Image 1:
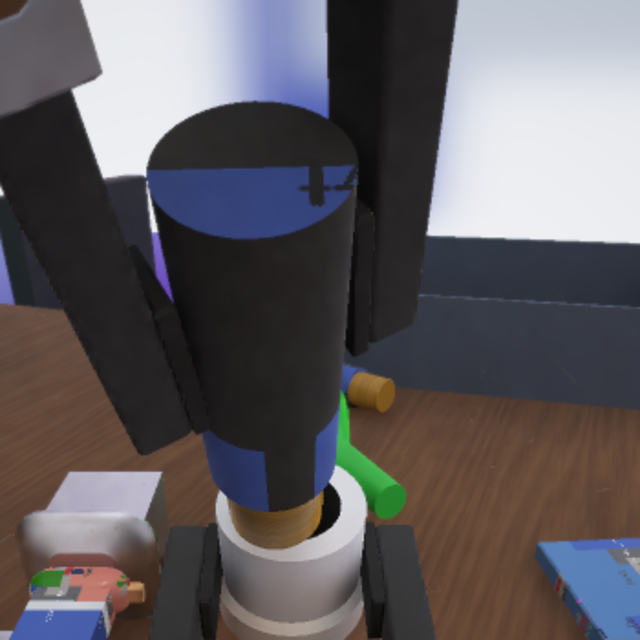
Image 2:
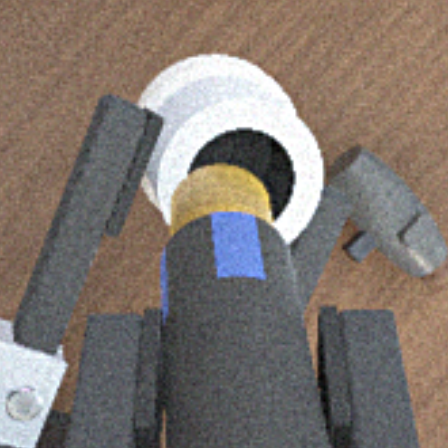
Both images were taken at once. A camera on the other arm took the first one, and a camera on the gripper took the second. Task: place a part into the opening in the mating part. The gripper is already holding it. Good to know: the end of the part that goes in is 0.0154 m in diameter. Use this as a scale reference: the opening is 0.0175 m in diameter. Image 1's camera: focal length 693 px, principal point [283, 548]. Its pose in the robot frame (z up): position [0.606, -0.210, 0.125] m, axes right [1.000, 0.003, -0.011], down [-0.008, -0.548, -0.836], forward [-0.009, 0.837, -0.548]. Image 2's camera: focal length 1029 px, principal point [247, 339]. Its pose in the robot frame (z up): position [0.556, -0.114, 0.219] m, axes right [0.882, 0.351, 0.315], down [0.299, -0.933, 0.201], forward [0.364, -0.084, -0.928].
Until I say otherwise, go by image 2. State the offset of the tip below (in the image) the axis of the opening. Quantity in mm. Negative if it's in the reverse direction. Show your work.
Tip at [219, 206], opening at [241, 183]
Gap along the axis ≈ 2.5 mm
Pushed straight in, it lands at [216, 200]
Its miss has a component of 15.8 px toward the bottom of the picture
Scale that way ≈ 6.14 px/mm
Offset = 15.8 / 6.14 = 2.6 mm
Answer: 2.6
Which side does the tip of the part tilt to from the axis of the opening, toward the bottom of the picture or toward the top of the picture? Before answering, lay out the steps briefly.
Tip at [219, 206]
50 mm back along its center line: [246, 437]
If it were straight, that would be at [303, 352]
The difference has a component of 86.6 px toward the bottom of the picture
At about 7.61 px/mm, that's 86.6 / 7.61 = 11.4 mm
Its rear end leans asin(11.4 / 50) = 13° that way, so its tip points toward the top of the picture
Answer: Up
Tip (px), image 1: [275, 510]
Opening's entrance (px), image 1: [291, 504]
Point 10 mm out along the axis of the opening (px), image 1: [290, 460]
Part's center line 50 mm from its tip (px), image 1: [259, 269]
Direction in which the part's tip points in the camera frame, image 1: [0.02, 0.45, 0.89]
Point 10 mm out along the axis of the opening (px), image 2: [255, 203]
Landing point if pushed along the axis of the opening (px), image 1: [276, 521]
